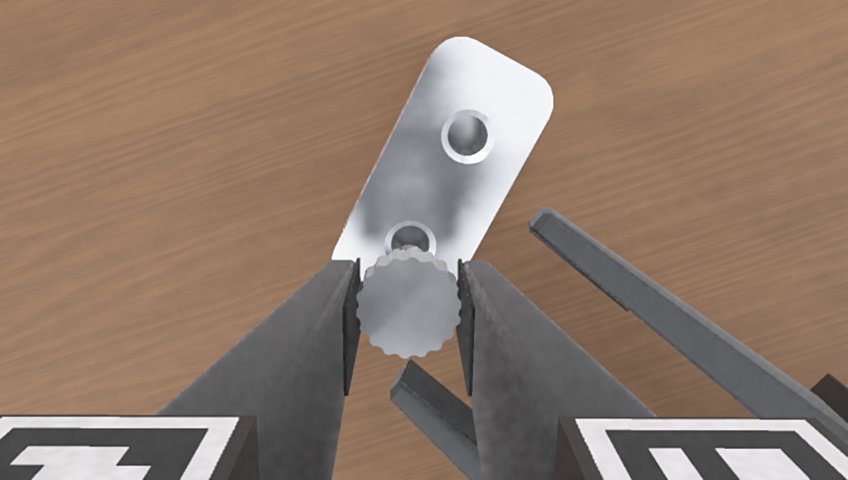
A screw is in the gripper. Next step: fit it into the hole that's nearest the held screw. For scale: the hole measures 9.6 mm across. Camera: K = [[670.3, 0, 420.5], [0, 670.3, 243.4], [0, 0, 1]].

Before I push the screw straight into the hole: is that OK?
Yes. It's lined up and straight, so guide it straight in.
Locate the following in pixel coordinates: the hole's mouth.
[410, 245]
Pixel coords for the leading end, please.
[409, 261]
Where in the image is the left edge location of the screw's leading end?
[391, 261]
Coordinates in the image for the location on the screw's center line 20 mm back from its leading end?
[408, 289]
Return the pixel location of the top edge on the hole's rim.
[410, 226]
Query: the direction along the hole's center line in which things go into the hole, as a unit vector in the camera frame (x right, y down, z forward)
[-0.01, -0.24, 0.97]
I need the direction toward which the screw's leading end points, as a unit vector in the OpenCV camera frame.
[-0.02, -0.24, 0.97]
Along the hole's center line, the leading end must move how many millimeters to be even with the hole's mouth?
Unclear when looking along the axis: about 1 to 19 mm. A side view would settle it.
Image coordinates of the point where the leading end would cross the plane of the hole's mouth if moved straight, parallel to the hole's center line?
[409, 245]
